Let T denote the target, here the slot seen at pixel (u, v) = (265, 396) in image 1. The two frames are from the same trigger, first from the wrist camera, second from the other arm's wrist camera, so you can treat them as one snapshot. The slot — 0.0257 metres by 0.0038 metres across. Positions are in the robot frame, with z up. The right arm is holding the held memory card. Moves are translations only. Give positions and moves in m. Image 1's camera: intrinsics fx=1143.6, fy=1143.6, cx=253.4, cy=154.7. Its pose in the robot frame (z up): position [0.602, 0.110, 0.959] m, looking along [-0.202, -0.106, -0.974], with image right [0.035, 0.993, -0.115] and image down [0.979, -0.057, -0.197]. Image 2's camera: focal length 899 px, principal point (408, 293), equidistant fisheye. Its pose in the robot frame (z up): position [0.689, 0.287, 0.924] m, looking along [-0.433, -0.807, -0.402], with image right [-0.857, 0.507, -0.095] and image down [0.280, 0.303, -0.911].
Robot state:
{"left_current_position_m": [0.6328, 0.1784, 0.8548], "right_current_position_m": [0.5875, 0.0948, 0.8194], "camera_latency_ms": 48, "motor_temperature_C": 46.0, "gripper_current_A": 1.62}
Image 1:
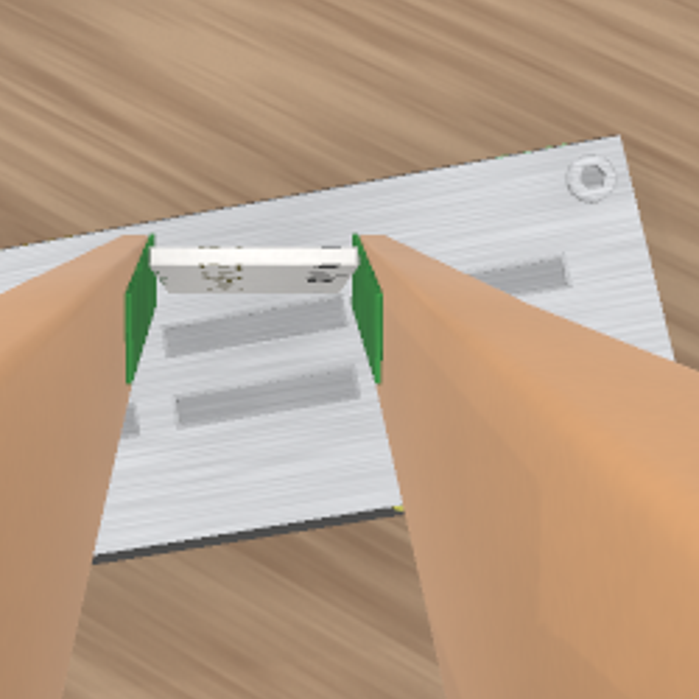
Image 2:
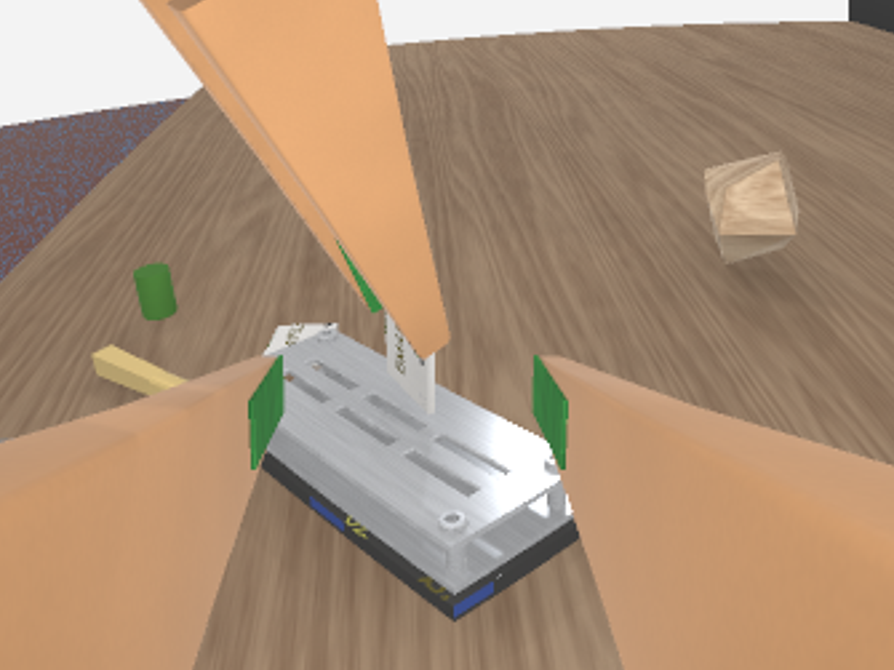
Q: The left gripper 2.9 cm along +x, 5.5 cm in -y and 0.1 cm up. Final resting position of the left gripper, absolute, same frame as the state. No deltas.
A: [0.6618, 0.1234, 0.8558]

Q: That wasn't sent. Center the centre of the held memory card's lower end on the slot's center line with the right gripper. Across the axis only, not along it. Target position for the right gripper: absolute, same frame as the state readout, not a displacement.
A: [0.6029, 0.0954, 0.8194]

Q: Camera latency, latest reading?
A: 48 ms
